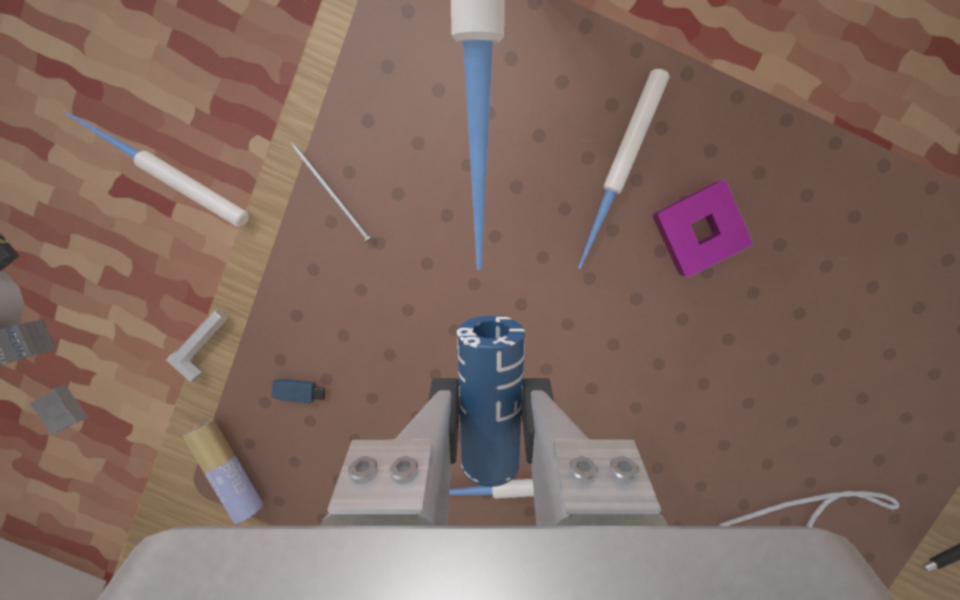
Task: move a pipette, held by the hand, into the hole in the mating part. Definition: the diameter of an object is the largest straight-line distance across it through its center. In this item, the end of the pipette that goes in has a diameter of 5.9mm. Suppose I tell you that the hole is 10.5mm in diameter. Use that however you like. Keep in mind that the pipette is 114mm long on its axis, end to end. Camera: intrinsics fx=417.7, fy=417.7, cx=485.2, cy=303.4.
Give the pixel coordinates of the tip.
(479, 268)
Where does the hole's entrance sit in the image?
(491, 329)
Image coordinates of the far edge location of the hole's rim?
(490, 321)
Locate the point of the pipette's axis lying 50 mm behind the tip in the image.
(477, 26)
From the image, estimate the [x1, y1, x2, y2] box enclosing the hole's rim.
[472, 321, 509, 338]
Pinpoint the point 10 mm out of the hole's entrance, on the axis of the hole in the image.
(491, 297)
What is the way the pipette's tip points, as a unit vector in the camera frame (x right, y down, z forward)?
[0.00, 0.91, 0.41]
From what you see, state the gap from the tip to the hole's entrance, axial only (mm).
21 mm
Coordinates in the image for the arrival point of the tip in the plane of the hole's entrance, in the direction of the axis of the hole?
(479, 343)
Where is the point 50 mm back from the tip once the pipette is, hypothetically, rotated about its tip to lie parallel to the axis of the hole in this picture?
(477, 26)
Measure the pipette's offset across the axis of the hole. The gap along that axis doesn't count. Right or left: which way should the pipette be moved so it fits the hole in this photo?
right
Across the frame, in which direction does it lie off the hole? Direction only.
left
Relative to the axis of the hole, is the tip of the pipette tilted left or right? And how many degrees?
0.0°
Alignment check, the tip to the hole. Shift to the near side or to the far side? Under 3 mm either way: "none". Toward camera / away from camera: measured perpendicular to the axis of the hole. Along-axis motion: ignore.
far side
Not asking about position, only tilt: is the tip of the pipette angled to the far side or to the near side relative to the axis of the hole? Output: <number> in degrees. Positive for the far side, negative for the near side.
0.0
